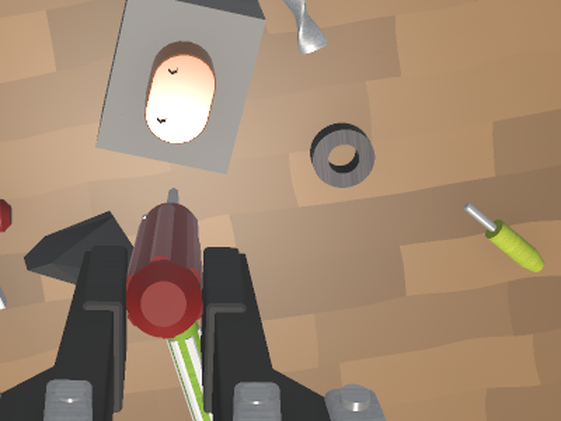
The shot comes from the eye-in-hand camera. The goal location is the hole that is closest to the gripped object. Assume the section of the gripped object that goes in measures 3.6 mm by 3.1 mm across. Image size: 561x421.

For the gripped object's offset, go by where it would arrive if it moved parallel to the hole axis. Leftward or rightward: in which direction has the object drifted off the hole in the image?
Rightward
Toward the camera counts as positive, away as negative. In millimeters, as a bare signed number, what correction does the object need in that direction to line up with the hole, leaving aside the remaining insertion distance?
6
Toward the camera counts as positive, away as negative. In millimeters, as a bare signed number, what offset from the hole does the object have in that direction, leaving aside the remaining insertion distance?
-6
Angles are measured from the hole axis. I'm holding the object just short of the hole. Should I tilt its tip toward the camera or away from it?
Toward the camera.
